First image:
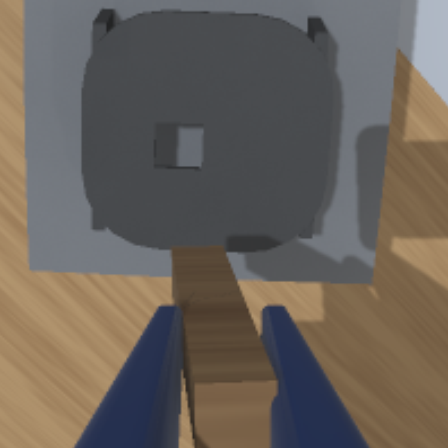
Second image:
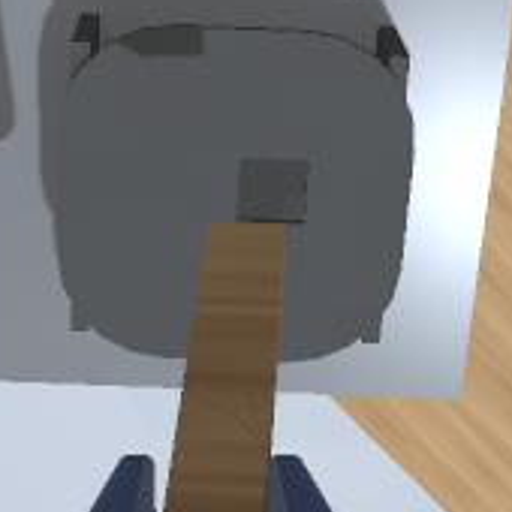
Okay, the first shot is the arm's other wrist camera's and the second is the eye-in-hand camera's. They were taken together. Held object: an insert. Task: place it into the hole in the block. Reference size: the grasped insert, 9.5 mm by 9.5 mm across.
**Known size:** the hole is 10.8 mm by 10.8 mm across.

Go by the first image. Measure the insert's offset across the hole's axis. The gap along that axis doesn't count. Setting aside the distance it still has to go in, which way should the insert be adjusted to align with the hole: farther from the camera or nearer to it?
Nearer
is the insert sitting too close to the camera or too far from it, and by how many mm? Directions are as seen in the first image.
too far from the camera, 8.8 mm
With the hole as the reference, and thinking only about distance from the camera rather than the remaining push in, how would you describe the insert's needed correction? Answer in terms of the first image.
Closer to the camera
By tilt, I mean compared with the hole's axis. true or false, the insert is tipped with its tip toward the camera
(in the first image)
false
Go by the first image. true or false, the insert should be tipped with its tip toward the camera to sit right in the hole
true
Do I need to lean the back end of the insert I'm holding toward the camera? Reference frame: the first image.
No.
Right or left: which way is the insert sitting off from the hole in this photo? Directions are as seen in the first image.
right
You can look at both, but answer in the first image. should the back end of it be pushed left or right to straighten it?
left
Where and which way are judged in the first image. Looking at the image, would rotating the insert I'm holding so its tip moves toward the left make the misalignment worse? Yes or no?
Yes
